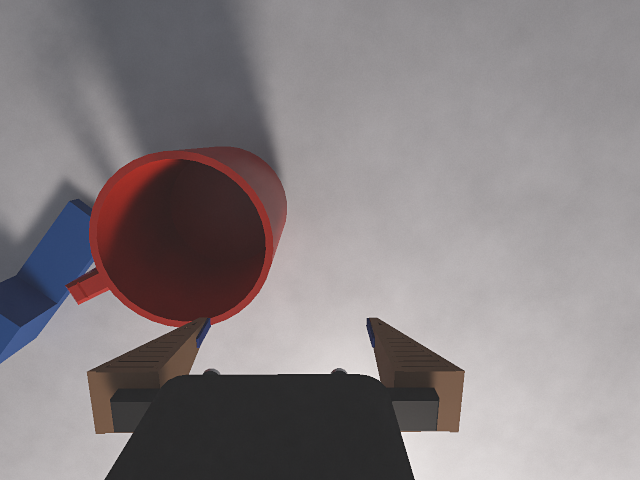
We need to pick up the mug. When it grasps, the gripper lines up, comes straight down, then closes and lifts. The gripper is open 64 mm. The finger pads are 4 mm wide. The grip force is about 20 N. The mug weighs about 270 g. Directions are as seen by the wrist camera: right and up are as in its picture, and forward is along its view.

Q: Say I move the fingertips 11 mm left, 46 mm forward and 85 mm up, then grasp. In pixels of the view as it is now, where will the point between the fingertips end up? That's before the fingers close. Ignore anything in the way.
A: [273, 141]

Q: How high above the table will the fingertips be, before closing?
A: 68 mm

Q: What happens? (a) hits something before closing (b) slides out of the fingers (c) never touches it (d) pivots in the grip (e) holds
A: a

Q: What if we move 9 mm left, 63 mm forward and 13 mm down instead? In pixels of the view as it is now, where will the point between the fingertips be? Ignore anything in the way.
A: [281, 322]

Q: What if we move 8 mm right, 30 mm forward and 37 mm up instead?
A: [309, 233]
